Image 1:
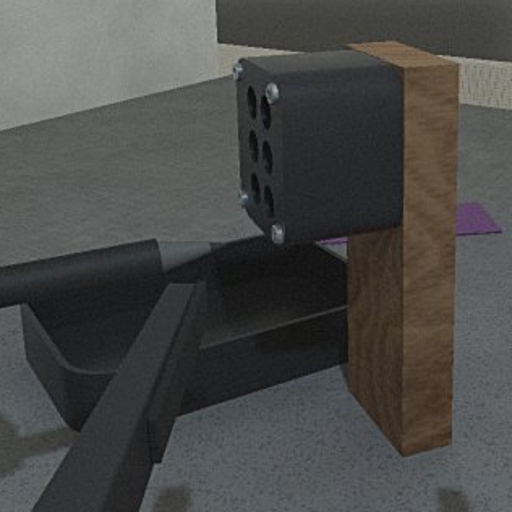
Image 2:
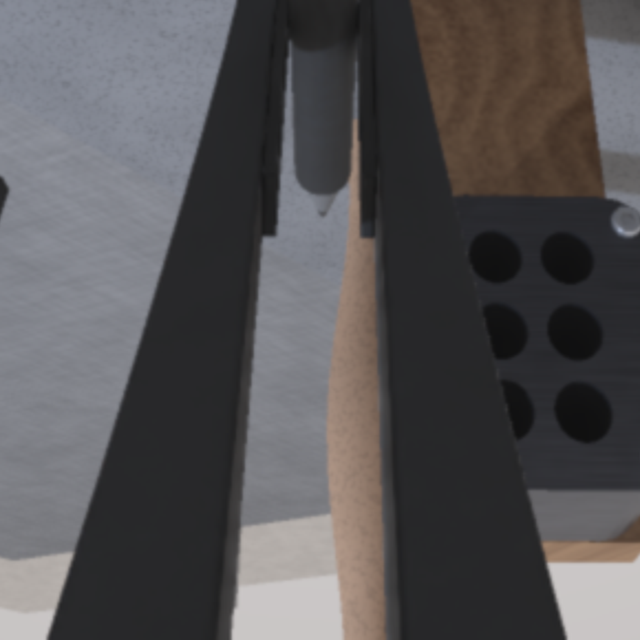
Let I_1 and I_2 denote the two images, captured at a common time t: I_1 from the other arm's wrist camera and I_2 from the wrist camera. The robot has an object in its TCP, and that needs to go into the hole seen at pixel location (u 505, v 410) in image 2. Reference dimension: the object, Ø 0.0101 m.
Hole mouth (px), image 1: x=265, y=112
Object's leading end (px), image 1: x=225, y=244
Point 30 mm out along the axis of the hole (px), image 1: x=166, y=122
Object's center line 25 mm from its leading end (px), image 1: x=131, y=262
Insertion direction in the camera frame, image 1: [0.90, -0.11, 0.42]
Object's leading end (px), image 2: x=322, y=215
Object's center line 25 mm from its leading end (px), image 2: x=323, y=149
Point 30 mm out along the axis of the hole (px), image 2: x=527, y=356
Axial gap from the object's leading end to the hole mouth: 23.1 mm
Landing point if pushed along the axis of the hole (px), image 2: x=321, y=263
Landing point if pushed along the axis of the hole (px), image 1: x=306, y=231
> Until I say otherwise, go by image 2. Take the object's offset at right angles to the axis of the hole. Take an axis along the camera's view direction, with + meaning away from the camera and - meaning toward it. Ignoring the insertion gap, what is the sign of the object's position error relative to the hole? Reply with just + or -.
+
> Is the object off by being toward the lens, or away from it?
Away from the lens, 19.2 mm.
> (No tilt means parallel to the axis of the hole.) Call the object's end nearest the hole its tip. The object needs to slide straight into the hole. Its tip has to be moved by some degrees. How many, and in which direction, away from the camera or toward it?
2 degrees, away from the camera.
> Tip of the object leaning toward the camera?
Yes
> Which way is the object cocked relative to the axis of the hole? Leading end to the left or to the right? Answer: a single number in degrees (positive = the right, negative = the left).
1
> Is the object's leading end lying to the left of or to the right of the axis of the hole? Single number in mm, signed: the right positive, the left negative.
-39.5
